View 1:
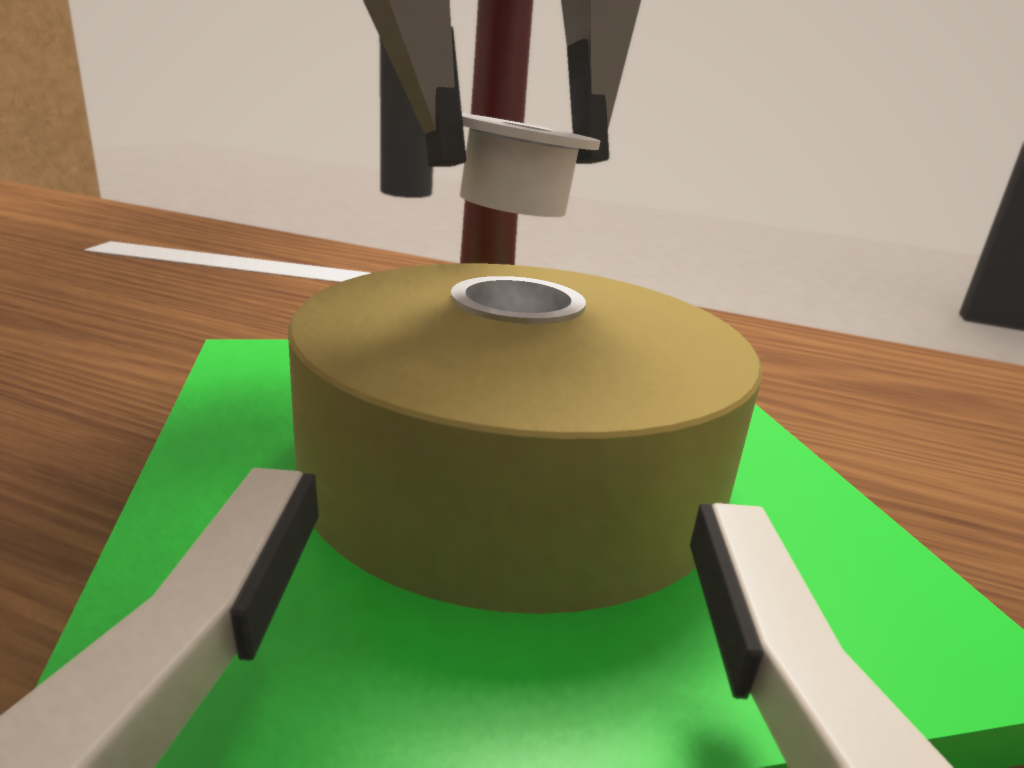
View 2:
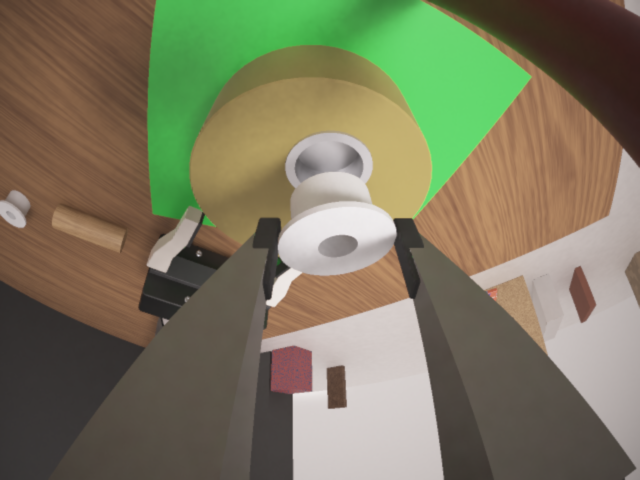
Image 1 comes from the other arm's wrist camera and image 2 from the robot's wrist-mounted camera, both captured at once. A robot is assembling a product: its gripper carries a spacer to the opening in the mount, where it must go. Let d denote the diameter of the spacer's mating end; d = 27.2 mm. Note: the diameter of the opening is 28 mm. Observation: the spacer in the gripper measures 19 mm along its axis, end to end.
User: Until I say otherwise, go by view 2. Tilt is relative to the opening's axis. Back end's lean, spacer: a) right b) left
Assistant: a
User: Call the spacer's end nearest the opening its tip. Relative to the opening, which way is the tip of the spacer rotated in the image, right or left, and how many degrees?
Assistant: Left, 5 degrees
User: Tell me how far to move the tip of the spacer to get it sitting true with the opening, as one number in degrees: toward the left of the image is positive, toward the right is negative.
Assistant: -5°
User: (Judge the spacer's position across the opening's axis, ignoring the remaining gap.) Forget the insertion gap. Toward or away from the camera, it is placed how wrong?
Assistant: Too much toward the camera
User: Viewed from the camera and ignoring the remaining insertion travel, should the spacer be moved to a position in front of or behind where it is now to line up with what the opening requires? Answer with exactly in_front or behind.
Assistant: behind
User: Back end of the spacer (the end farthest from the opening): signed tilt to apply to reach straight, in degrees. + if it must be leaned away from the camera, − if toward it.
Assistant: -2°
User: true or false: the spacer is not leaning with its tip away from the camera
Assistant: true
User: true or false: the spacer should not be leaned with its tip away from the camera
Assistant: false
